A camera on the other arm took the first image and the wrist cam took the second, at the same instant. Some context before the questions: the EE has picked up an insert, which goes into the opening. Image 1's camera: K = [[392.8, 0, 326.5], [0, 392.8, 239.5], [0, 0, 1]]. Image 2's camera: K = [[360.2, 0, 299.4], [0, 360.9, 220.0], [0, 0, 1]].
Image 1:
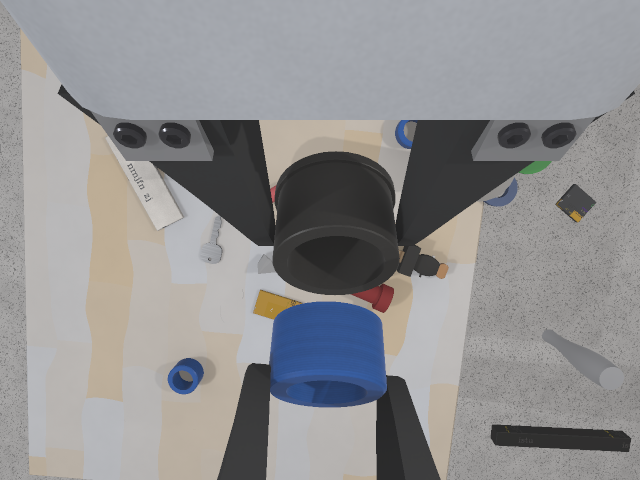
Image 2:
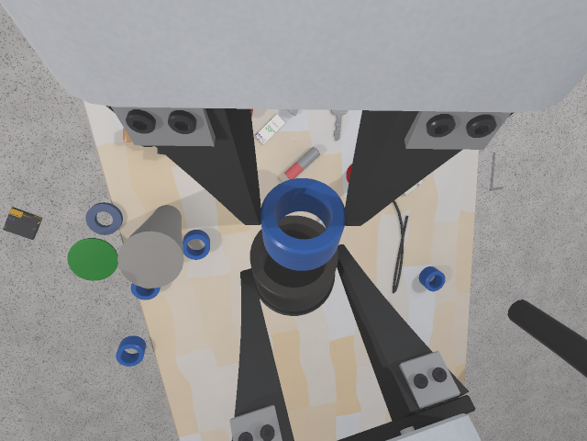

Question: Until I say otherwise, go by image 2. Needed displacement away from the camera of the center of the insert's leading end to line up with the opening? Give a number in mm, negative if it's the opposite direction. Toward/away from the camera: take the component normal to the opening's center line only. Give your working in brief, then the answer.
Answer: Image 2: leading end at [301, 234], opening at [294, 254]
Image 1: leading end at [327, 326], opening at [335, 265]
Let g be the gap along the axis, d the offset away from image 2's camera, and s the offset to the right in image 2
s ≈ 2.9 mm
In image 2 it looks 8.8 mm out along the axis: 0.37 g + 0.93 d - 0.02 s = 8.8
In image 1 it looks 19.2 mm out along the axis: 0.84 g + 0.51 d - 0.18 s = 19.2
Solving: g = 23.3 mm, d = 0.2 mm
Answer: -0.2
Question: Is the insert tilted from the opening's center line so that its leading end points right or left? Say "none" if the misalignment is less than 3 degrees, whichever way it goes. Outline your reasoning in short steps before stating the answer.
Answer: Leading end at [301, 234]
20 mm back along its center line: [303, 212]
If it were straight, that would be at [302, 212]
The difference has a component of 0.8 px right
At about 2.54 px/mm, that's 0.8 / 2.54 = 0.3 mm
Its rear end leans asin(0.3 / 20) = 1° that way, so its leading end points left
Answer: none
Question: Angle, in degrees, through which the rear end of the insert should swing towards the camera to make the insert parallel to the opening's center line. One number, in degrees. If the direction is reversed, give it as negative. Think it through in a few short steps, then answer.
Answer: If it were straight, the insert would be seen about 25° from end-on
It's seen about 25° from end-on
Its rear end leans 25 - 25 = 0°
Answer: 0
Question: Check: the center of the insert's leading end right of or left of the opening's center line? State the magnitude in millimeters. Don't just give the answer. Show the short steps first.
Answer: Leading end at [301, 234], opening at [294, 254]
Gap along the axis ≈ 23.3 mm
Pushed straight in, it lands at [300, 253]
Its miss has a component of 5.9 px right
Scale that way ≈ 2.0 px/mm
Offset = 5.9 / 2.0 = 3.0 mm
Answer: right, 3.0 mm
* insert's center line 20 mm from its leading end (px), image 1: [326, 392]
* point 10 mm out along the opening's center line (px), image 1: [336, 290]
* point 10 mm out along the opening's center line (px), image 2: [294, 246]
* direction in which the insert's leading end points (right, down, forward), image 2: [-0.04, 0.45, 0.89]
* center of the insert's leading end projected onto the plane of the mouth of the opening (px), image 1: [327, 264]
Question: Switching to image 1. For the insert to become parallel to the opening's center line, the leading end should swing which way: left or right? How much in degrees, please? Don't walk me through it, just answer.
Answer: left, 1 degree
